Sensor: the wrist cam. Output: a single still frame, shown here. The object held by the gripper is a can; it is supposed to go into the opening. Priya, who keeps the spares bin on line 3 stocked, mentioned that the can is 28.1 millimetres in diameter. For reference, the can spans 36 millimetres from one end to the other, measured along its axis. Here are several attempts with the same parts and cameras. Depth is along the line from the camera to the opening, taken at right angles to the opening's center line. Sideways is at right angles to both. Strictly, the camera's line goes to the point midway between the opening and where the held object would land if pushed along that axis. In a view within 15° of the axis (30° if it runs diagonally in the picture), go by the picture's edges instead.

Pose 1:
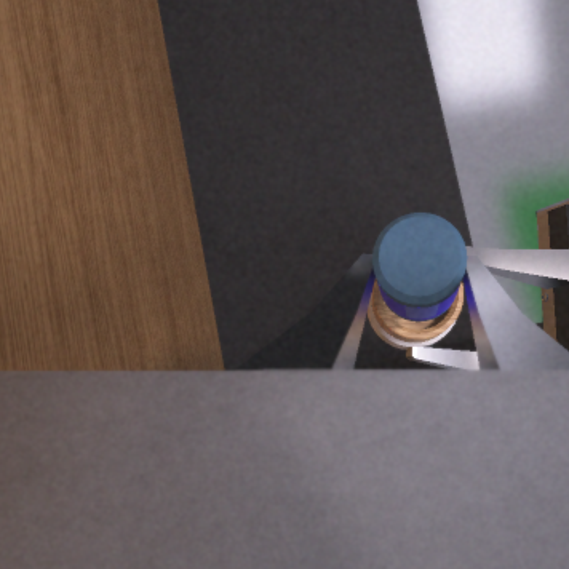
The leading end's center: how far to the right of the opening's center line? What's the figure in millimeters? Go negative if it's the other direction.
-2.9
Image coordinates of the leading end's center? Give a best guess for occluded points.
[419, 282]
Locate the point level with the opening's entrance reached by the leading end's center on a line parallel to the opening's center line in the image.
[411, 294]

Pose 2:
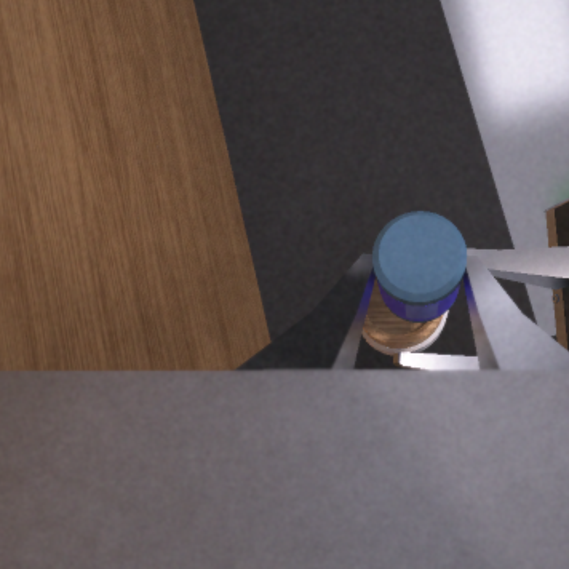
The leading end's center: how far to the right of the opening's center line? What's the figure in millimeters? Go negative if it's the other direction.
7.4
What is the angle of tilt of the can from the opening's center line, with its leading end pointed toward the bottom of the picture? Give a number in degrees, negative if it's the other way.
0.3
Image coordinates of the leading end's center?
[419, 283]
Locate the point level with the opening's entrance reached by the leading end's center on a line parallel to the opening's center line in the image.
[419, 296]

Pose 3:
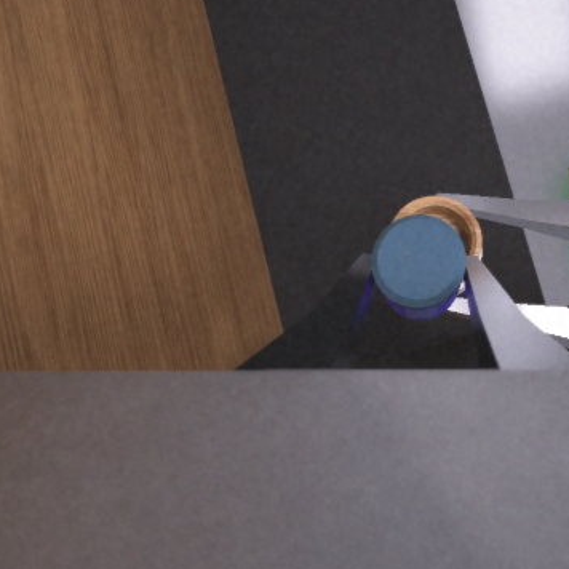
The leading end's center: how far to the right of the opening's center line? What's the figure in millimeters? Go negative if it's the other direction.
-4.0
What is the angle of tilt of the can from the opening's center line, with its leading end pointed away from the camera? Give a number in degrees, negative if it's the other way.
2.4
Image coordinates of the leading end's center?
[421, 280]
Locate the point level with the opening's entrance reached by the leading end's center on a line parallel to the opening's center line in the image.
[420, 285]

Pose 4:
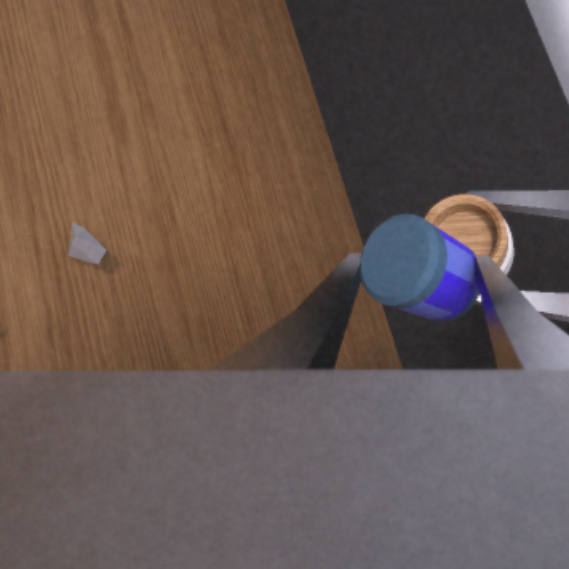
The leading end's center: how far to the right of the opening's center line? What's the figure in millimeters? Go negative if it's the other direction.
-13.4
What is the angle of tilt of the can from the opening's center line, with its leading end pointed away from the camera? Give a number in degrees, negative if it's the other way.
-8.9
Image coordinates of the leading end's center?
[449, 282]
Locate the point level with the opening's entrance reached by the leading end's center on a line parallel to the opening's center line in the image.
[457, 293]

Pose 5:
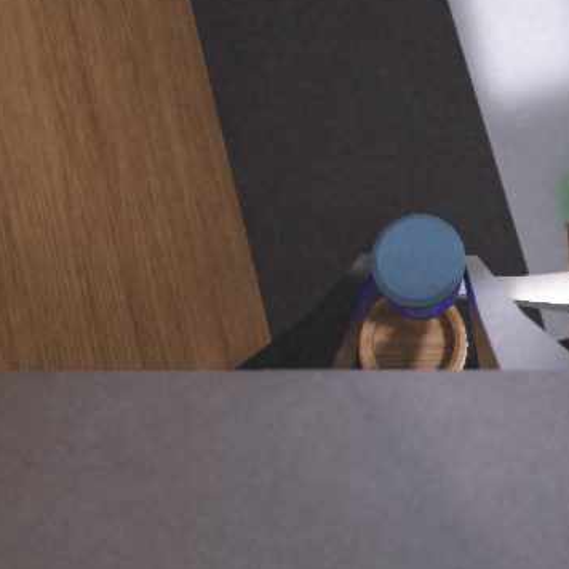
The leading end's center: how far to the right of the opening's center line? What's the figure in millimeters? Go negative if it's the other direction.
2.2
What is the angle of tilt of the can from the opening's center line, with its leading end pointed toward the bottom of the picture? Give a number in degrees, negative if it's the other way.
-1.7
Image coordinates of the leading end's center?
[421, 281]
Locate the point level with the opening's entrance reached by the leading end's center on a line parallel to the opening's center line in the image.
[421, 282]

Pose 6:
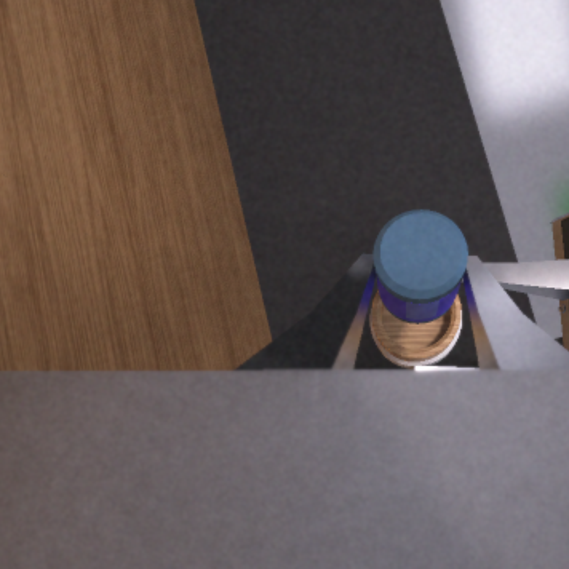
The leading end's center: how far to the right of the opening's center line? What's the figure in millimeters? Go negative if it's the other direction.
0.2
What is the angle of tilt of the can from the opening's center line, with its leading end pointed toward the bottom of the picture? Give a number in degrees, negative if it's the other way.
2.7
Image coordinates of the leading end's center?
[418, 285]
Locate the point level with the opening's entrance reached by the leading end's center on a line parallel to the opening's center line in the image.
[417, 302]

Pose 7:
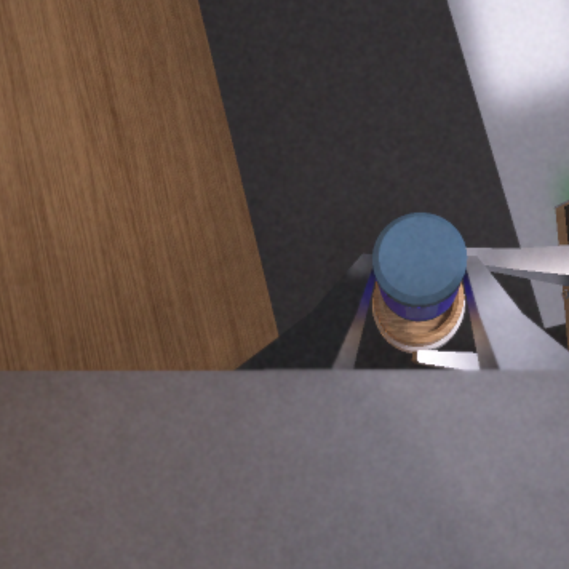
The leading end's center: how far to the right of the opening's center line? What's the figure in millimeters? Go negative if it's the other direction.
0.0
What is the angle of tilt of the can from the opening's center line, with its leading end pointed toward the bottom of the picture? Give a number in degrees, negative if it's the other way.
0.0
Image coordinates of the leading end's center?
[419, 282]
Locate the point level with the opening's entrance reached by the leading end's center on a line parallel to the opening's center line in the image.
[419, 296]

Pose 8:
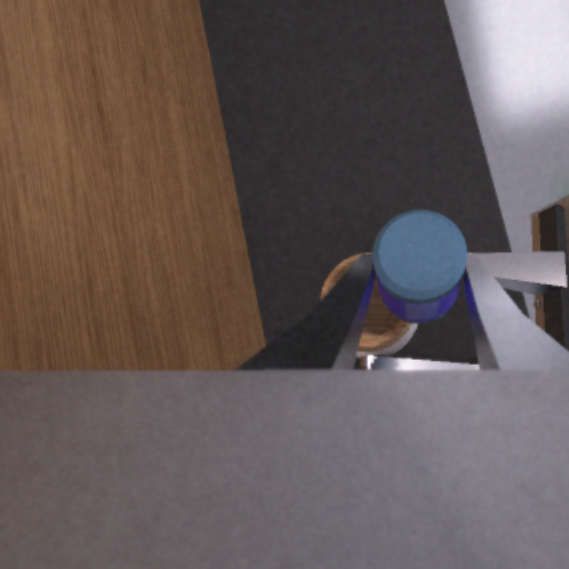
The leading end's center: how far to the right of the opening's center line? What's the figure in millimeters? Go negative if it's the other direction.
19.2
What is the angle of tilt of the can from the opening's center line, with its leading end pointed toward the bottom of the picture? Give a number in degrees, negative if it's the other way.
2.1
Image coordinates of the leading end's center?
[419, 285]
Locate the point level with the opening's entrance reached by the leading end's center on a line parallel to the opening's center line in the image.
[418, 295]
